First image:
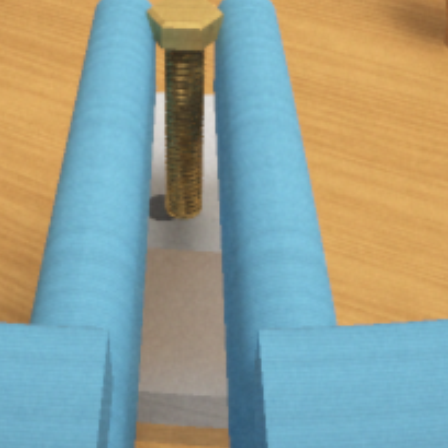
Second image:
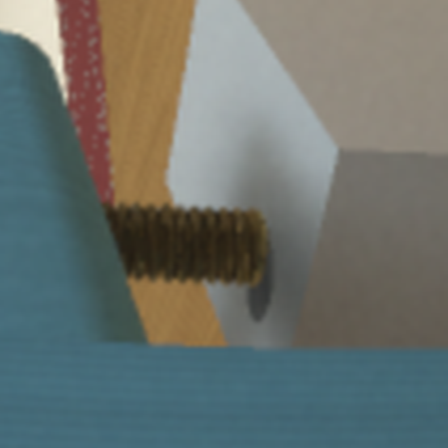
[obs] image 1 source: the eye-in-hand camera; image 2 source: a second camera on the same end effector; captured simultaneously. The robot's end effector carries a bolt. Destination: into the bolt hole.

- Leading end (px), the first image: [183, 208]
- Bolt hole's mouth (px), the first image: [164, 207]
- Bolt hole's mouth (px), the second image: [259, 278]
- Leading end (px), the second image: [257, 248]
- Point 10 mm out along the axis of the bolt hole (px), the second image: [131, 272]
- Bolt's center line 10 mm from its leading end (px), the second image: [125, 241]
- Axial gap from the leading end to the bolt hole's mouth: 1 mm
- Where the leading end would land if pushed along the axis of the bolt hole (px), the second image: [272, 248]
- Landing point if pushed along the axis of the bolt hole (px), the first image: [183, 214]
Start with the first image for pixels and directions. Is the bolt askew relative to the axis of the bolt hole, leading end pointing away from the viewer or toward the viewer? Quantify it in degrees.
0 degrees
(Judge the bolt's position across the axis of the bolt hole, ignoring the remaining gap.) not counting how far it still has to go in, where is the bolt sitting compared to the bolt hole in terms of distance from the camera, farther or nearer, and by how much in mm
nearer, 2 mm
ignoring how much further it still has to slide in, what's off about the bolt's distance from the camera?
it's too close
